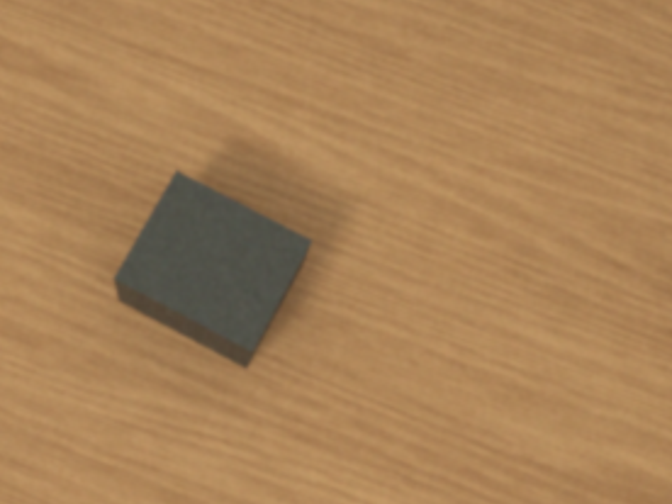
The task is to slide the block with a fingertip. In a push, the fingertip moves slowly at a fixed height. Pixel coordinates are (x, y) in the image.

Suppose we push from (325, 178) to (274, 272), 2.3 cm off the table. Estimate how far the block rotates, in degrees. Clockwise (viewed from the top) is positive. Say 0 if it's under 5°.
22
